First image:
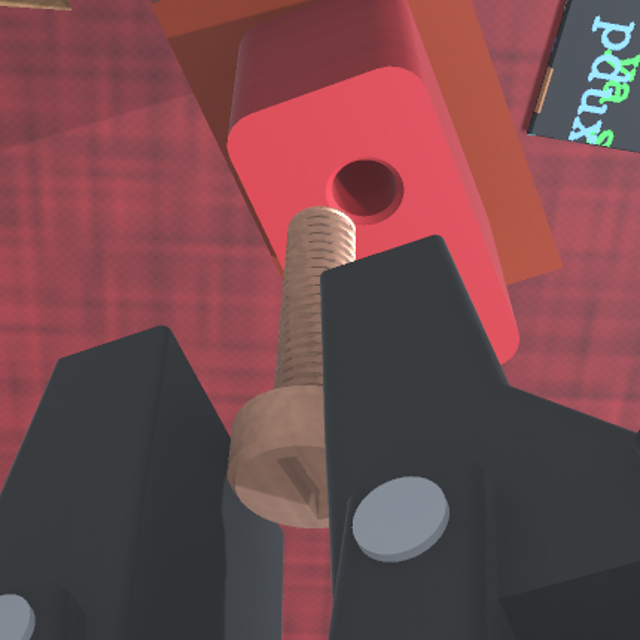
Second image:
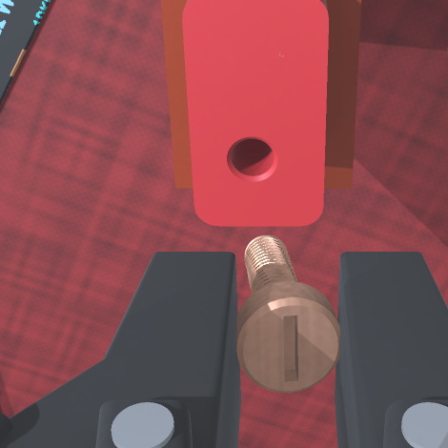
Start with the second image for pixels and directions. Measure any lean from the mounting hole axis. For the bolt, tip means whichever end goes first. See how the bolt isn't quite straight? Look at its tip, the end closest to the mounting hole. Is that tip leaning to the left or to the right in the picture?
Left

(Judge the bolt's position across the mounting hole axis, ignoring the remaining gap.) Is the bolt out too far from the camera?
Yes

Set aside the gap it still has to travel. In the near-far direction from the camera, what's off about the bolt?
It's too far from the camera.

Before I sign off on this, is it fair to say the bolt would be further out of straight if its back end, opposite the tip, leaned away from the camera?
No

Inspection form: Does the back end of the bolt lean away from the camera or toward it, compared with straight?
The back end leans 12.4° toward the camera.

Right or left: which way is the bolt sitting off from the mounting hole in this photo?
right
